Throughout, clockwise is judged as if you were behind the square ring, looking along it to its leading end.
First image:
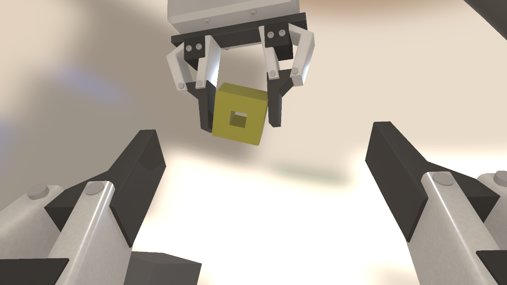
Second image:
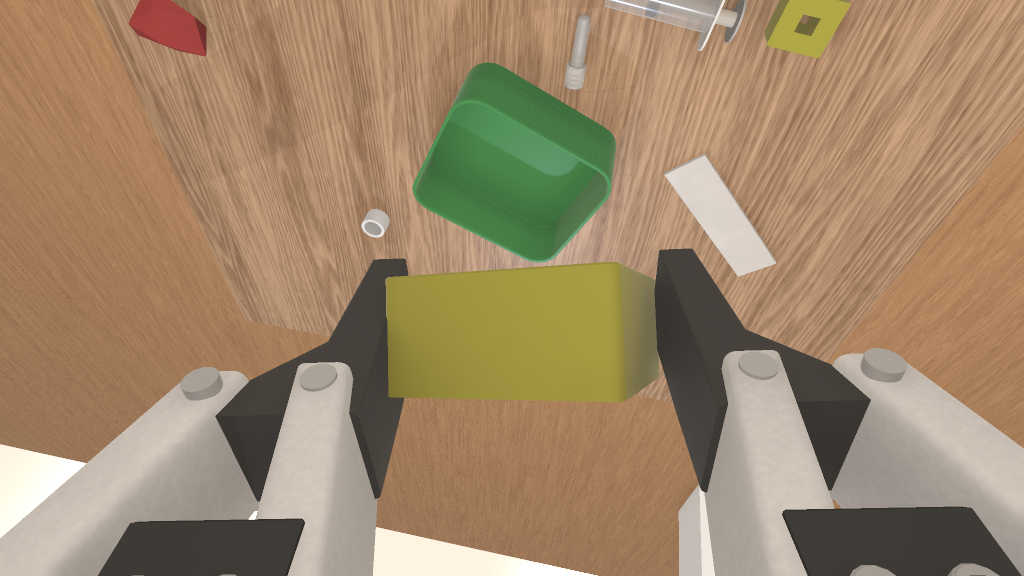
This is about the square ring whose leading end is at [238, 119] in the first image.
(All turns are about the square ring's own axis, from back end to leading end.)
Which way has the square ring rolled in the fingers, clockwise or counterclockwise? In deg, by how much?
20° counterclockwise

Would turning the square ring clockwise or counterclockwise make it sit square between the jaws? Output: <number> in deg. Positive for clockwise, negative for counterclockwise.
20

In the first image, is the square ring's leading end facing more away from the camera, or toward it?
Toward
